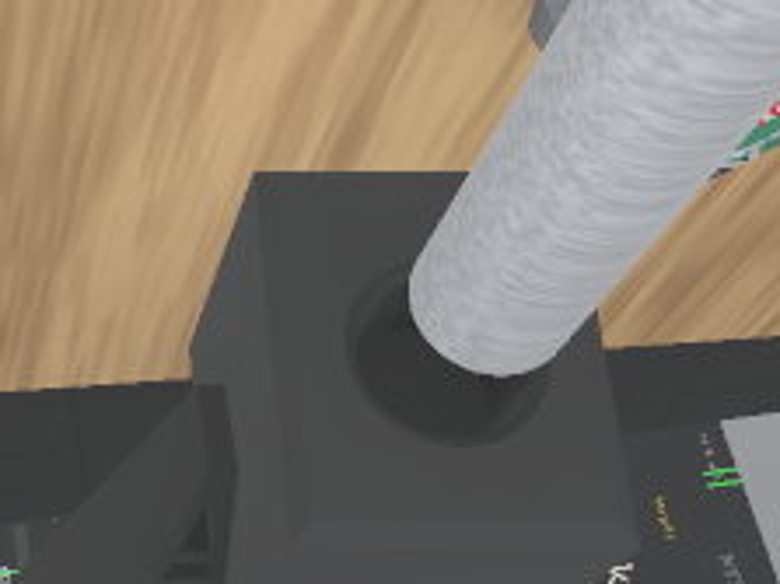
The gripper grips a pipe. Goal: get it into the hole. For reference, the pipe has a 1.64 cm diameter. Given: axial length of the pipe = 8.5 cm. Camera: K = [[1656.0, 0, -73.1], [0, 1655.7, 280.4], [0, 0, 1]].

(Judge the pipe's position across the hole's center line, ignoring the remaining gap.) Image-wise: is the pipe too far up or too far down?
Too far up

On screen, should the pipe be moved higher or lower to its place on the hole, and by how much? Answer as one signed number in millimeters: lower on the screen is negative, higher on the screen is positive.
-1.0 mm

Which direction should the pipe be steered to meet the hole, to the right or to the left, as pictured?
It should be steered to the left.

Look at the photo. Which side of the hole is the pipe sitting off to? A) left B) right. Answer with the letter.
B
